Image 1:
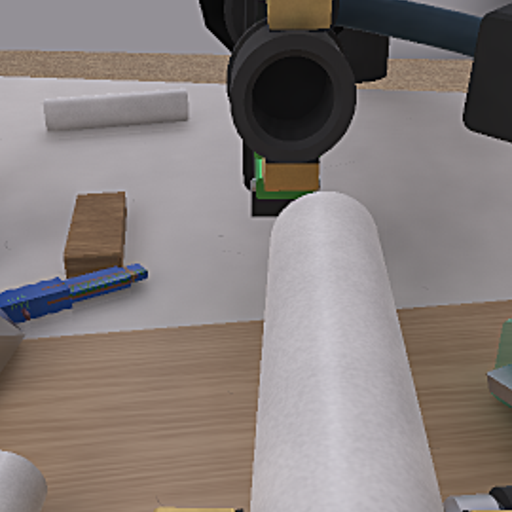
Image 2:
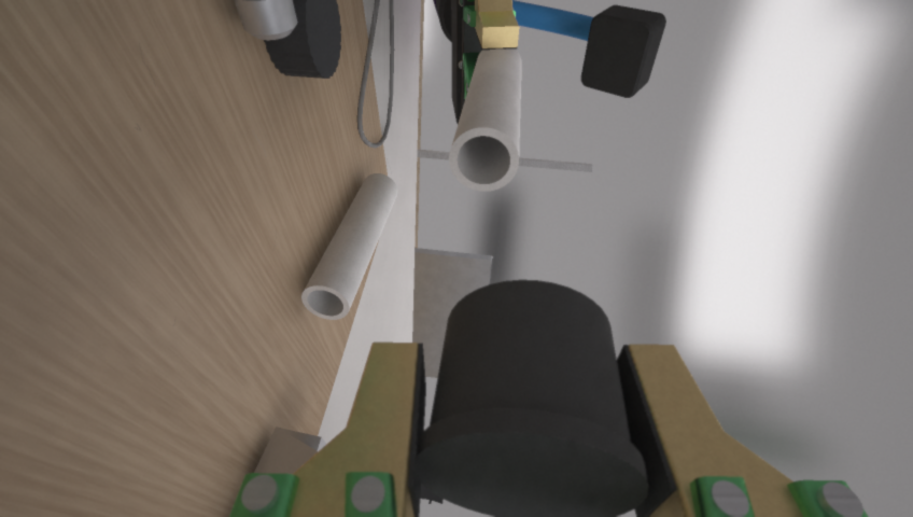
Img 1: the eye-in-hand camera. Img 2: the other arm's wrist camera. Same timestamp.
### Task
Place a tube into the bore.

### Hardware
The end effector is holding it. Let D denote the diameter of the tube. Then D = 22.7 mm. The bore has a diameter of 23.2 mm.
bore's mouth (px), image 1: (293, 101)
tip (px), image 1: (323, 242)
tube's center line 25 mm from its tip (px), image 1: (327, 295)
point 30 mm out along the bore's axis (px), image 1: (300, 130)
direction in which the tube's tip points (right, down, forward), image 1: [0.11, -0.52, 0.85]
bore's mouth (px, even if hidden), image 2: (526, 335)
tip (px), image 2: (483, 161)
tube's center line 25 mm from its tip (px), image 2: (488, 129)
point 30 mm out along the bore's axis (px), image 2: (527, 244)
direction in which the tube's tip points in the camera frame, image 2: [-0.14, 0.64, -0.76]
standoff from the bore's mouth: 65.1 mm
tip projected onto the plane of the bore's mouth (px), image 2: (460, 319)
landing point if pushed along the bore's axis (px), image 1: (302, 153)
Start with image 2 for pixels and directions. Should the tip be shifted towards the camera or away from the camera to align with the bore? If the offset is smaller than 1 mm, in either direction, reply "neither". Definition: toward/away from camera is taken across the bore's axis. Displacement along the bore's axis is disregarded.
away
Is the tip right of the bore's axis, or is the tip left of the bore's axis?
left
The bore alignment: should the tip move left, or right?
right
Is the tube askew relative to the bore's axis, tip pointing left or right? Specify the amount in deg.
0.0°
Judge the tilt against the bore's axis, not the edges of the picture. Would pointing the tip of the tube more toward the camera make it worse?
Yes
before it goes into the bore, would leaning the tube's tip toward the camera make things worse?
yes
